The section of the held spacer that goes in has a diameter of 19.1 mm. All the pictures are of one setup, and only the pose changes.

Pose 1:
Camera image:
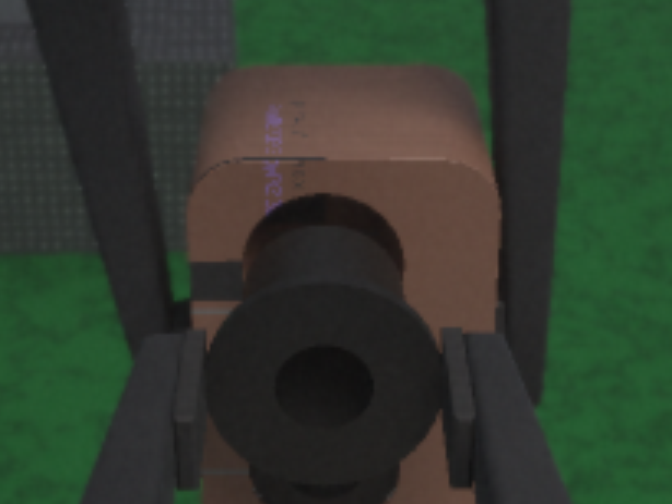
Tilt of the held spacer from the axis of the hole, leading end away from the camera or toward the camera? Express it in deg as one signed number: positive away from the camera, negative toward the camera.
0
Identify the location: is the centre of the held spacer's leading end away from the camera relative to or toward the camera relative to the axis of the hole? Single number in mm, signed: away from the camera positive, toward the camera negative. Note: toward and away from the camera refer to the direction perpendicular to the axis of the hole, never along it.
0.0
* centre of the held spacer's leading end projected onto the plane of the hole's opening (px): [323, 267]
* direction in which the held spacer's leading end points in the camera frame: [0.00, -0.49, 0.87]

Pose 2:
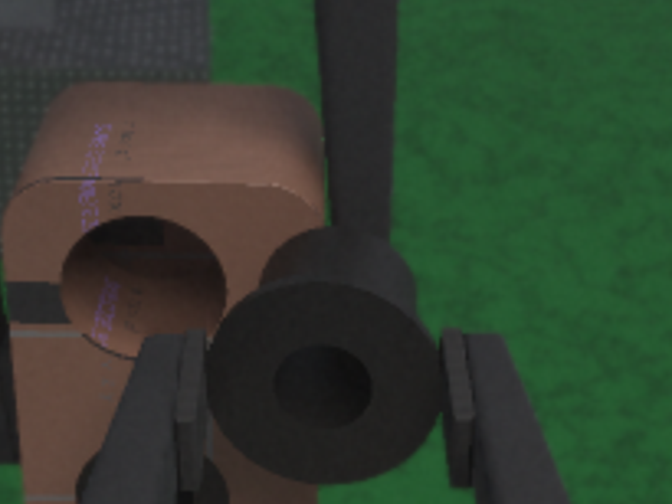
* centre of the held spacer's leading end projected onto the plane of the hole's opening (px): [337, 290]
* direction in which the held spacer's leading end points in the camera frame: [0.09, -0.48, 0.87]

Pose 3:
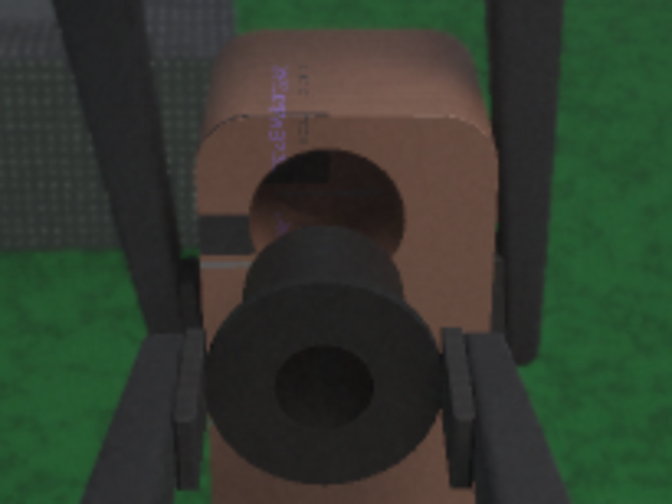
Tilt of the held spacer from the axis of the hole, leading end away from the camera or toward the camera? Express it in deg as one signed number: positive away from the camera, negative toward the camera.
0
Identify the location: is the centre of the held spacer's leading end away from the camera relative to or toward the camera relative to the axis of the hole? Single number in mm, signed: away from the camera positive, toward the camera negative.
1.9
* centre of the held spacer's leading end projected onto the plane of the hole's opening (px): [322, 233]
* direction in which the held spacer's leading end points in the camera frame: [0.00, -0.49, 0.87]

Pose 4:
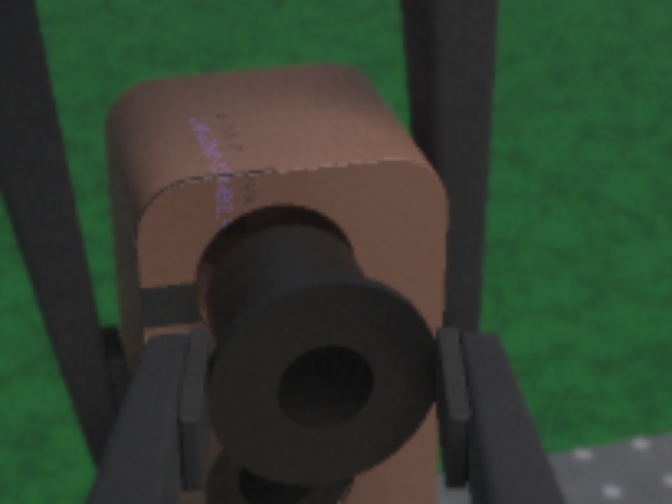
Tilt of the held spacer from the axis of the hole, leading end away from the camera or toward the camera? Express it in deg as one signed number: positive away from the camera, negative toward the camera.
0
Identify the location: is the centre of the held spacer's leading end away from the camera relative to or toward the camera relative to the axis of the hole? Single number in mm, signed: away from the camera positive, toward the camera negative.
-0.2
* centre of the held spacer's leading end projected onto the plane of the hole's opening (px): [276, 277]
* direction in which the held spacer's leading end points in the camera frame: [-0.24, -0.49, 0.84]

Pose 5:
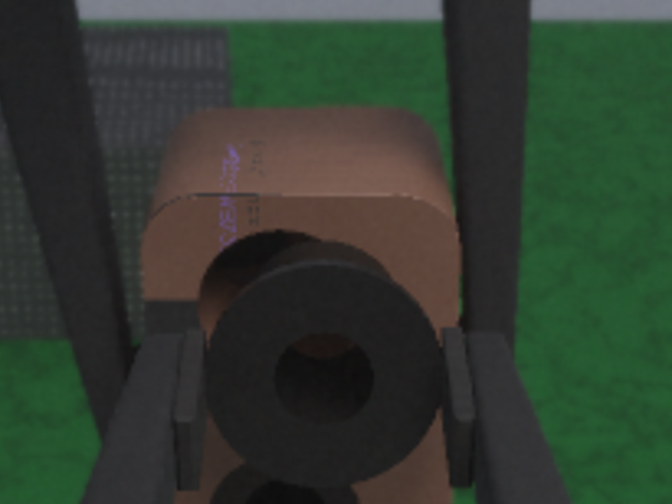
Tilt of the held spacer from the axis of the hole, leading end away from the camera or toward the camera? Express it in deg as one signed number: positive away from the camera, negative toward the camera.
7
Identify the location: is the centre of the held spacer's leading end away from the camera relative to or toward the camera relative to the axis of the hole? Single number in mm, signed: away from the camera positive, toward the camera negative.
0.1
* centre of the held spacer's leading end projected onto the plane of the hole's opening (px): [322, 307]
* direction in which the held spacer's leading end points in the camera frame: [-0.01, -0.33, 0.94]

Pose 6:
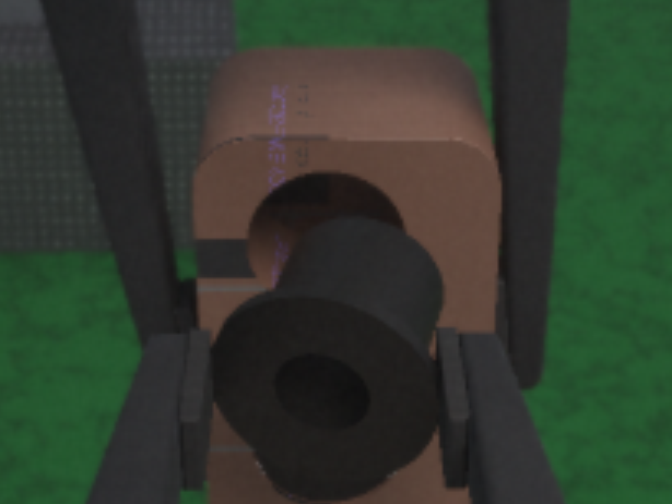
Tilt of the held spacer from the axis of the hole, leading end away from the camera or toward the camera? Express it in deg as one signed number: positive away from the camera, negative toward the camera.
-8
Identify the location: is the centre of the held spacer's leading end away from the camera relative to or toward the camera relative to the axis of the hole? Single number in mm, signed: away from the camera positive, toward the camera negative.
-0.8
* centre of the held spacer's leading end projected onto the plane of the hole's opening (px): [362, 237]
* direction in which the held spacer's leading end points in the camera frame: [0.25, -0.59, 0.77]

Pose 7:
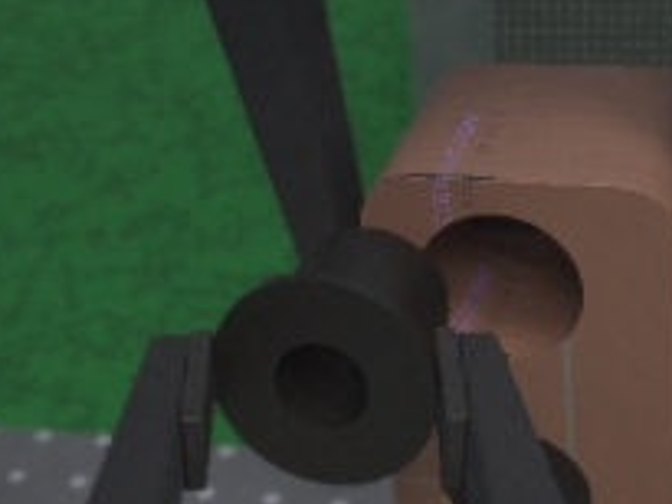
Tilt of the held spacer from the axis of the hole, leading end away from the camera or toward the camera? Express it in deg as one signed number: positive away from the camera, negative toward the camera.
5
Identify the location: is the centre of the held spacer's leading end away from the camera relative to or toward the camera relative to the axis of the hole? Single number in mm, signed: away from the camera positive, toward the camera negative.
6.3
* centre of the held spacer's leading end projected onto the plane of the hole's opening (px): [382, 279]
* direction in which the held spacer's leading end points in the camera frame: [0.29, -0.47, 0.83]

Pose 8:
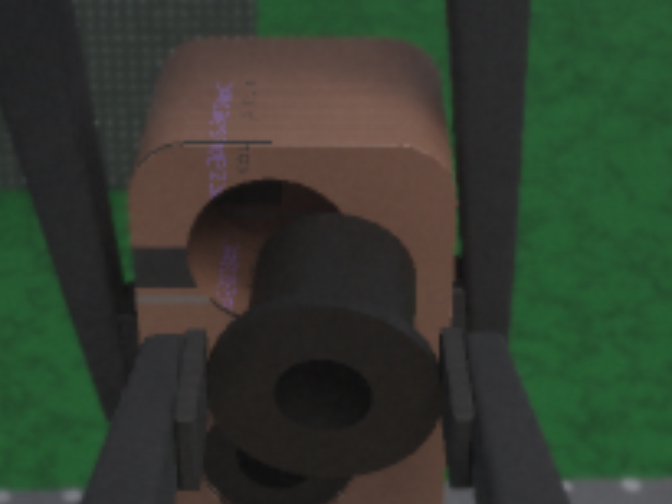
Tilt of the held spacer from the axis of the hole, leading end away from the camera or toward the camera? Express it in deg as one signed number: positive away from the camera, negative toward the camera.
-9
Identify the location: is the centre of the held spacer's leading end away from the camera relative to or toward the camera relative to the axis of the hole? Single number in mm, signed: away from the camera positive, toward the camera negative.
1.8
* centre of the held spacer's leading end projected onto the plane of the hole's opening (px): [335, 270]
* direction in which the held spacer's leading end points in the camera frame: [0.07, -0.65, 0.76]
